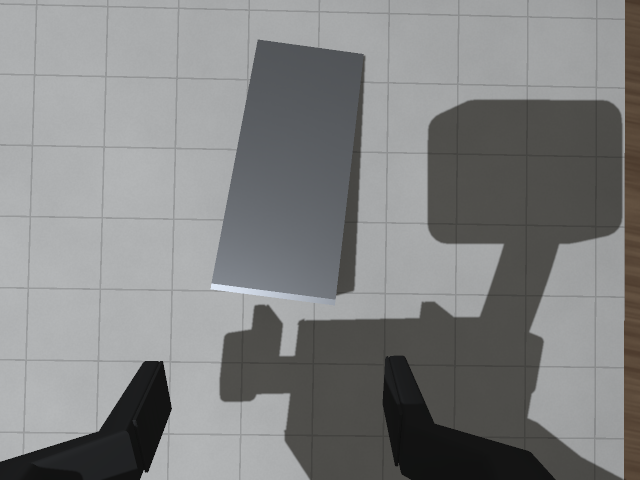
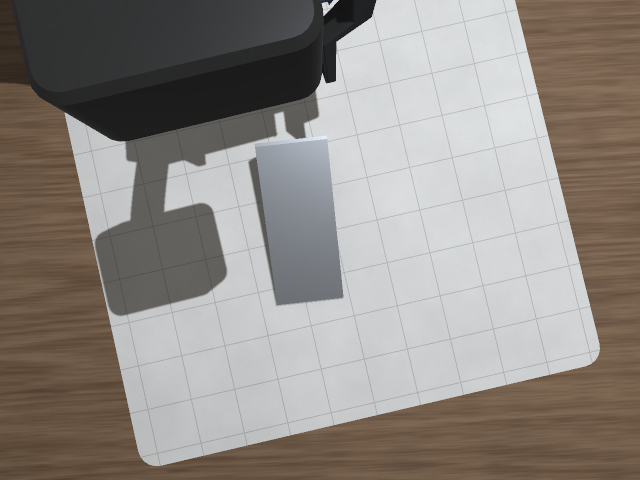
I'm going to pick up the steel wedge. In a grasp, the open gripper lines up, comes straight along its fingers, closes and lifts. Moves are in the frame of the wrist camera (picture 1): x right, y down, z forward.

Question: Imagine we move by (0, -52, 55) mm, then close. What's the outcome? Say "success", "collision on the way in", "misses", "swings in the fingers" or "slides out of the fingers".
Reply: success

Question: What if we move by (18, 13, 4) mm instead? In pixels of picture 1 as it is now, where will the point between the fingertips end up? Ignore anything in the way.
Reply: (344, 429)

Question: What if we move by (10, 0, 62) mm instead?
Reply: (315, 331)

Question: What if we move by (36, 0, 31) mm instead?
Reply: (396, 352)

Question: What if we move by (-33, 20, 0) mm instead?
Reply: (148, 460)

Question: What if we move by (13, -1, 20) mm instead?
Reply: (326, 357)

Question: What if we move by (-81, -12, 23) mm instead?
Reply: (19, 319)

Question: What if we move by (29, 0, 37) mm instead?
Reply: (373, 347)
